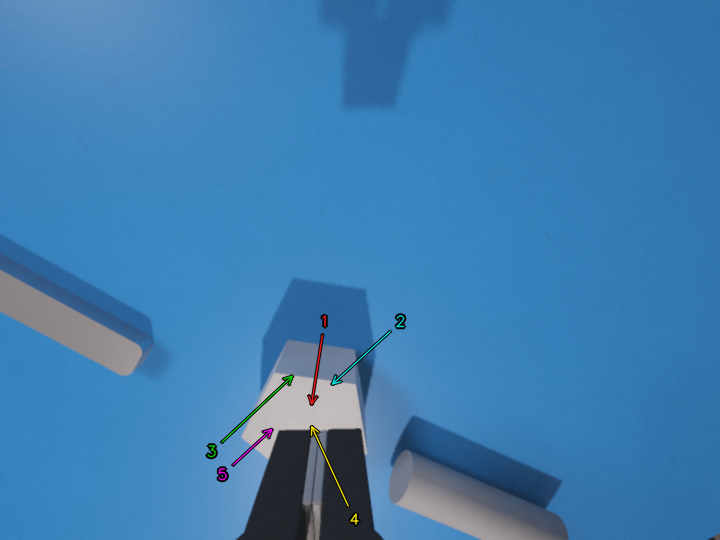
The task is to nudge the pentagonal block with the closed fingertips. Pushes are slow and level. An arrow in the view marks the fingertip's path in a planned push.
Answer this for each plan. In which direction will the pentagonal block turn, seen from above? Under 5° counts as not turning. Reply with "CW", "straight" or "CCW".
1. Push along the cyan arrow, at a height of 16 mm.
straight
